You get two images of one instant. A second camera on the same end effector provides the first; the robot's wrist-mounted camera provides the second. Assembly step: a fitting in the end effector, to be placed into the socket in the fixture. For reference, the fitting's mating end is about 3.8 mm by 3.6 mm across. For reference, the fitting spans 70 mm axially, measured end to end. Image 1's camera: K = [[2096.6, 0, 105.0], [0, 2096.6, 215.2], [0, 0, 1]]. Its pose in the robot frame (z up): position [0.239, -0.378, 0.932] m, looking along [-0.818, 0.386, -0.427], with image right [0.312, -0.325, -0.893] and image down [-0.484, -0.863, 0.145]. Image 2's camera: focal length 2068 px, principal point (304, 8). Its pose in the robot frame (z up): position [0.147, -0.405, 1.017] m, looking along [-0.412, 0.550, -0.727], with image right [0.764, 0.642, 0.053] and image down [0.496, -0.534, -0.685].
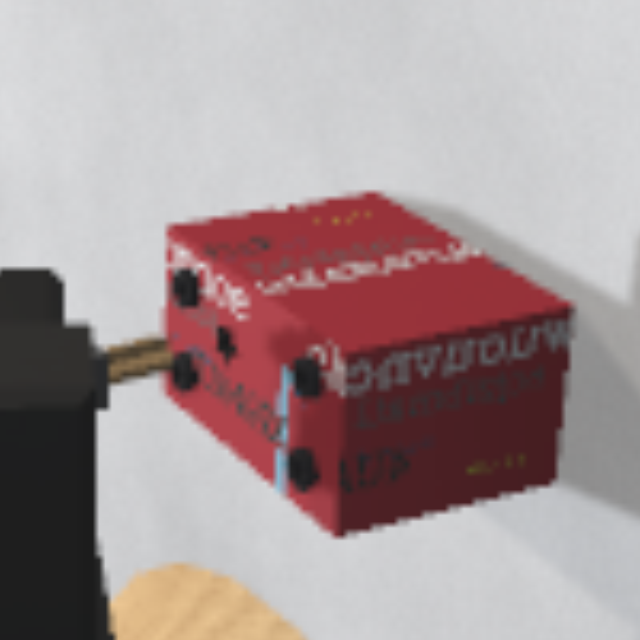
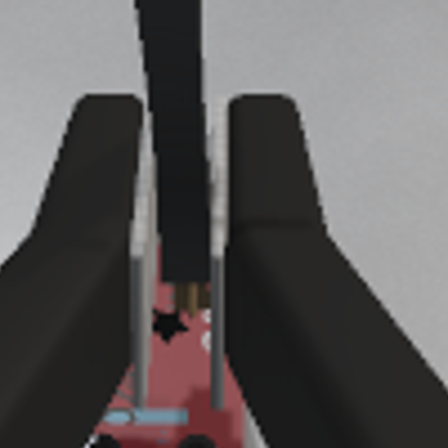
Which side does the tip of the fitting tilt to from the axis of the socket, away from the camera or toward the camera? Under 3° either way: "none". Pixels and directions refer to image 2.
none
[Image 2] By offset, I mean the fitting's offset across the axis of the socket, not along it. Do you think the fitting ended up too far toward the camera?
Yes
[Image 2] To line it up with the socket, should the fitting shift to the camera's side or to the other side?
the other side
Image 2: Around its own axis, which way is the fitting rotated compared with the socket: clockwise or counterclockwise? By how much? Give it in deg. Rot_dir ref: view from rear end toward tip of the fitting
Unclear from this view: probably between 10° clockwise and 26° counterclockwise. I'd look again from closer, or from another side.
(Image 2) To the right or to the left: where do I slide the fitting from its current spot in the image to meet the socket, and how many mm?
To the left, 3 mm
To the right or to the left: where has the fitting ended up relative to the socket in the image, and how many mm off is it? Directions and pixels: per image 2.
To the right, 3 mm
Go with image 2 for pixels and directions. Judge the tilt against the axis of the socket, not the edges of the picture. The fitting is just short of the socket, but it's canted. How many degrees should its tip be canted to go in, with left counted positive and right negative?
+3°
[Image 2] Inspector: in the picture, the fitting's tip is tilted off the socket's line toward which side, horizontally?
Right
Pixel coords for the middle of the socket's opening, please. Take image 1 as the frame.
(226, 344)
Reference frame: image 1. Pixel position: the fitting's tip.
(165, 351)
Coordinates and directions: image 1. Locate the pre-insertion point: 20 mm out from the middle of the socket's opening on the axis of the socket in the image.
(49, 379)
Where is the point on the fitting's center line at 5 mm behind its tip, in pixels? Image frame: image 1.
(120, 362)
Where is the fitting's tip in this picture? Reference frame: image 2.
(192, 304)
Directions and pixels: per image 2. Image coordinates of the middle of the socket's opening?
(167, 324)
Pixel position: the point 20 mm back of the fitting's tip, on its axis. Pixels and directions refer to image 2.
(183, 184)
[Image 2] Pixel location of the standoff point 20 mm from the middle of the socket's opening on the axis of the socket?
(168, 210)
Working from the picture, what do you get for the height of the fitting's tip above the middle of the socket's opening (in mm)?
9 mm
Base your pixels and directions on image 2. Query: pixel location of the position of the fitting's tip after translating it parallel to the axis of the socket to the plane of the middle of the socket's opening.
(191, 355)
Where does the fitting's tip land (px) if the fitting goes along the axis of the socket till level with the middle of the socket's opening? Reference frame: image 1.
(246, 335)
